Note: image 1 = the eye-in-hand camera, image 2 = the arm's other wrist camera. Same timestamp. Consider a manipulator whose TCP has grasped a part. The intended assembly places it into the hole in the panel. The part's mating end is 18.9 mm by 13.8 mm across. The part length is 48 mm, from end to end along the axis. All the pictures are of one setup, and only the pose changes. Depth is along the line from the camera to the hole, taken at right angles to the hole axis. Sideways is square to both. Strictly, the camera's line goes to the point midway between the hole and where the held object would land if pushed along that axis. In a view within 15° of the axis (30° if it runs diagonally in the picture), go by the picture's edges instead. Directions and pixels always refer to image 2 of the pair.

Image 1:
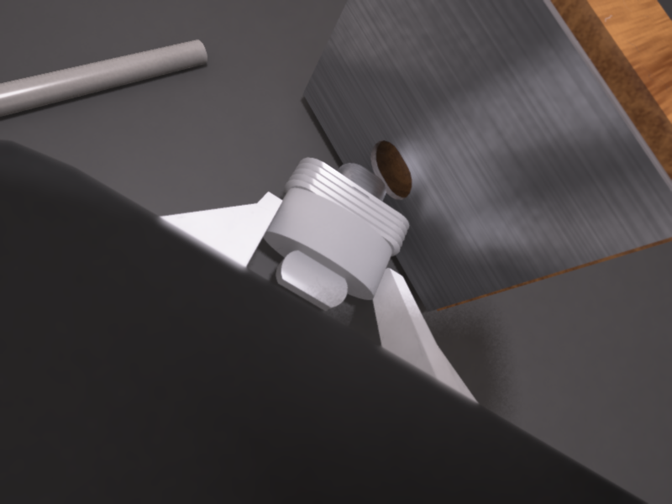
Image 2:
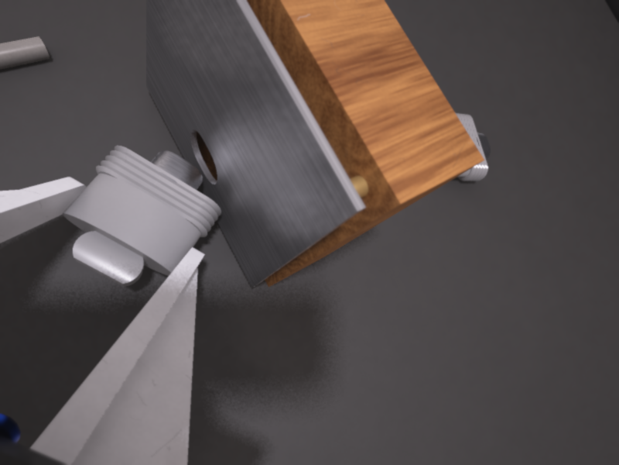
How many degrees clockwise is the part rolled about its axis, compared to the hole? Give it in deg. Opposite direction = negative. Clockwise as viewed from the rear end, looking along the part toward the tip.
0.2
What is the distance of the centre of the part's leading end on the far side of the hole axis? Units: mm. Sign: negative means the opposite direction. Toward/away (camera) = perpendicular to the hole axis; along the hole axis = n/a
7.9
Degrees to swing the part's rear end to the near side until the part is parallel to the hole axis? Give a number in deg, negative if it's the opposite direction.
-15.4
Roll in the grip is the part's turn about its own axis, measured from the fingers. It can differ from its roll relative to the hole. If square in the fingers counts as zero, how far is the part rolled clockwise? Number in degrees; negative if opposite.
0.0
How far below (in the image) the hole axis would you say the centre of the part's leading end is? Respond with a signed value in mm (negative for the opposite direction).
0.9
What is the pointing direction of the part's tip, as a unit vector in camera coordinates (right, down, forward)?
[0.39, -0.79, 0.48]

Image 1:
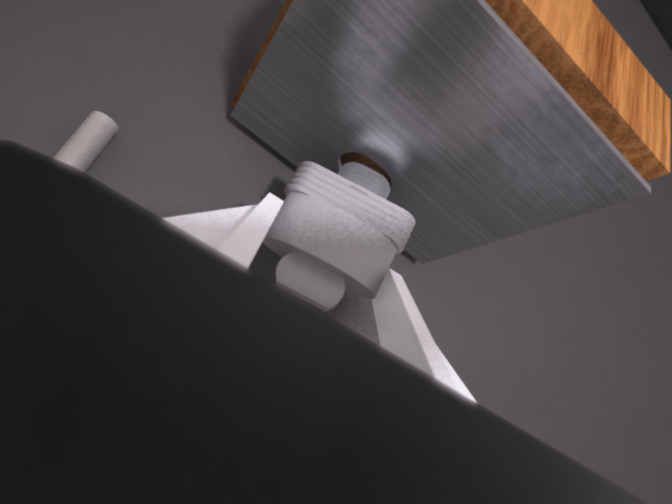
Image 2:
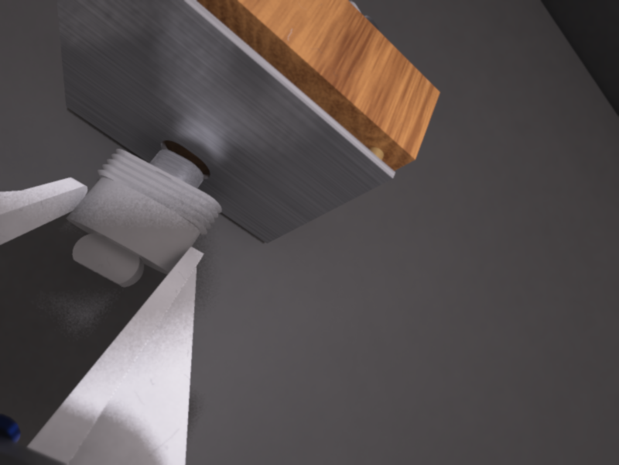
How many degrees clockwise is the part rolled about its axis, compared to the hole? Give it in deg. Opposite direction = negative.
-20.4
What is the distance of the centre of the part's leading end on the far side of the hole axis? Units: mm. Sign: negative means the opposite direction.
-3.3
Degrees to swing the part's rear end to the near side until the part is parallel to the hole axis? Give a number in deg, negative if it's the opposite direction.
4.9
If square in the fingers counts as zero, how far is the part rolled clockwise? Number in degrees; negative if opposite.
-12.4
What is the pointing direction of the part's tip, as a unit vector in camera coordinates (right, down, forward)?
[0.43, -0.81, 0.40]
